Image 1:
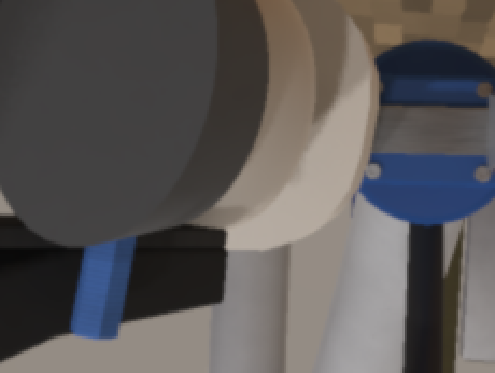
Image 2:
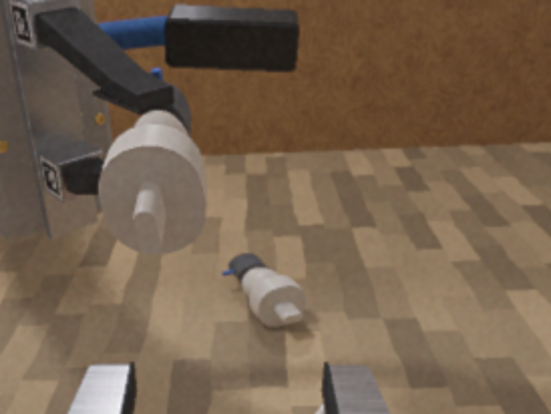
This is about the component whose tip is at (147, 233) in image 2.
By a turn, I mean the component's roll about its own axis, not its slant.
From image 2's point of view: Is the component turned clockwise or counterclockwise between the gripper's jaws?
Counterclockwise
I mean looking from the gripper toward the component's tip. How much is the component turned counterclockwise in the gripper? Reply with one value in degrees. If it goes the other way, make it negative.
-5.7
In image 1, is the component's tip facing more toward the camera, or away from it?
Away
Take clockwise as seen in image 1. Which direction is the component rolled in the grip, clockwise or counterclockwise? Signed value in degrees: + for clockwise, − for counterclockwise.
5.7
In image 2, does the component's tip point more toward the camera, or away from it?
Toward
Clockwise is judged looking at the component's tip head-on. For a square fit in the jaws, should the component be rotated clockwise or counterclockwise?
Clockwise
